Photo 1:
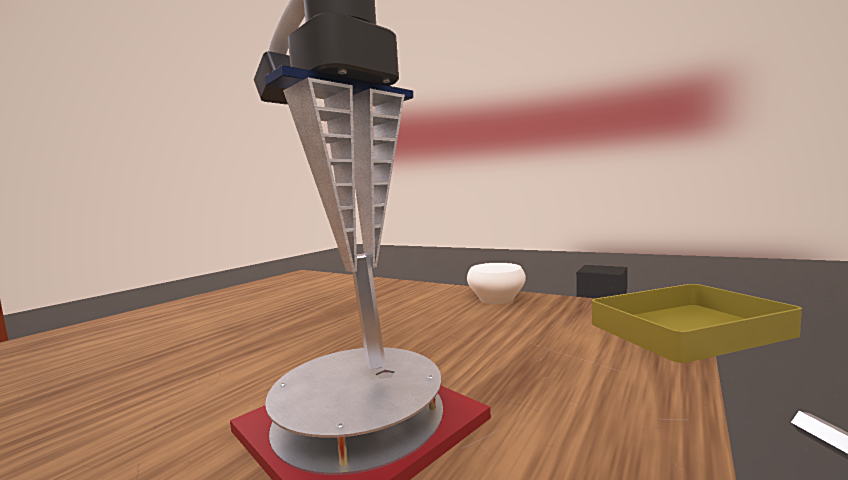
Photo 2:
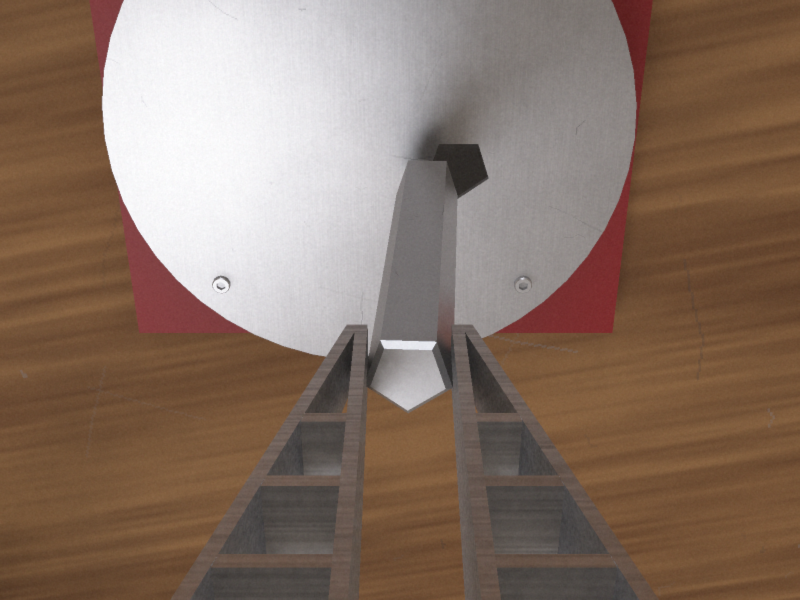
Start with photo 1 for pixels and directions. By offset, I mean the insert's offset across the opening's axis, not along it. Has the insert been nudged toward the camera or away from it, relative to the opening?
Toward it
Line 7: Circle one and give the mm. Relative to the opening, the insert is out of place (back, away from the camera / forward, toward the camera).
Forward, toward the camera, 4.3 mm
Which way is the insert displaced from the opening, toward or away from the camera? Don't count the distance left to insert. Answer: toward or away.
toward
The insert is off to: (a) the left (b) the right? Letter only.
a
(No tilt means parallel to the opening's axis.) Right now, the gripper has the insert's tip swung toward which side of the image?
Right
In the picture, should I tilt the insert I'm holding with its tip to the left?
Yes
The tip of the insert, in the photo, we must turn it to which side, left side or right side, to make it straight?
left
